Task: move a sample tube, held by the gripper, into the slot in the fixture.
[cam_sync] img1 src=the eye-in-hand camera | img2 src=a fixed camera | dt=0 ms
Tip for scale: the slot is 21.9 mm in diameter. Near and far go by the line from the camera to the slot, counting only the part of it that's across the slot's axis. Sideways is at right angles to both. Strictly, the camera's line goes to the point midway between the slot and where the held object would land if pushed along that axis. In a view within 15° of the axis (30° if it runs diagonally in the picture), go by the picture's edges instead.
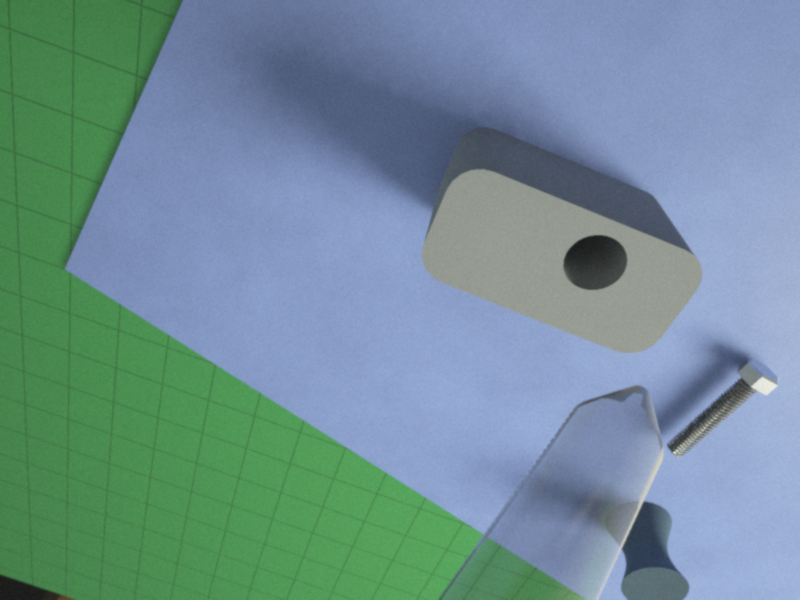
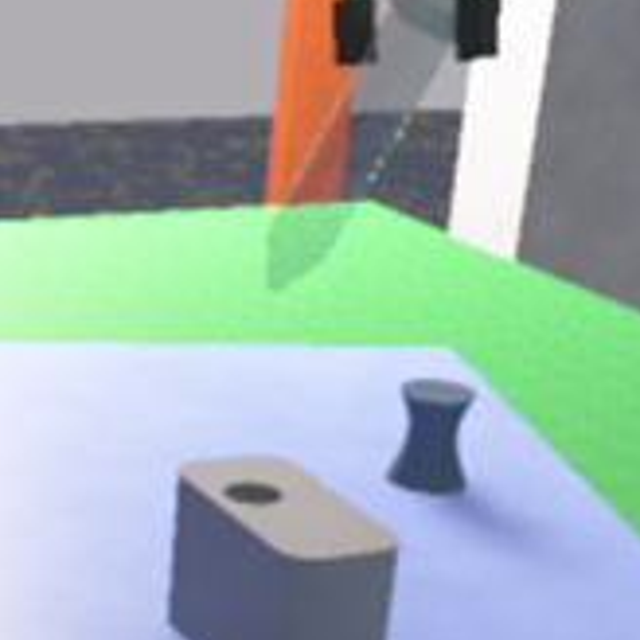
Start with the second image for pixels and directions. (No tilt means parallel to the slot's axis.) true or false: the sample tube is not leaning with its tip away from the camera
false

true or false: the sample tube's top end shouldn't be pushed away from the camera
false

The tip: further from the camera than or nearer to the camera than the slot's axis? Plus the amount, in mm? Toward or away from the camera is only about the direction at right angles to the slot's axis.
further, 0.2 mm

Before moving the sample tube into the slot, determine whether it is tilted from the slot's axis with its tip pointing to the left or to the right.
left

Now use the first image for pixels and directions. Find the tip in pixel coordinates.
[639, 394]

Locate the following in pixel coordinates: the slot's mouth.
[594, 263]

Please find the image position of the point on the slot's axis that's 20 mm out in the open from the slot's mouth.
[603, 290]

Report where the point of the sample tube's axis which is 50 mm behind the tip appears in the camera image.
[557, 534]

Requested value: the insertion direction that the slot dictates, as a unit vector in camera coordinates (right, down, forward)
[0.15, -0.50, 0.86]

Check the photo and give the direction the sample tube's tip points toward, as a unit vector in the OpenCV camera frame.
[0.59, -0.41, 0.69]

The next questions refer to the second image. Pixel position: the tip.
[271, 287]

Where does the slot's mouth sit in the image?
[253, 493]

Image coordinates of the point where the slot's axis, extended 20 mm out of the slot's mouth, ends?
[258, 439]

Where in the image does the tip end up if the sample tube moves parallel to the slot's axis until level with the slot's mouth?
[252, 493]

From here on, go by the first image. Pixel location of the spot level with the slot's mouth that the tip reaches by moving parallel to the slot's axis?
[595, 263]
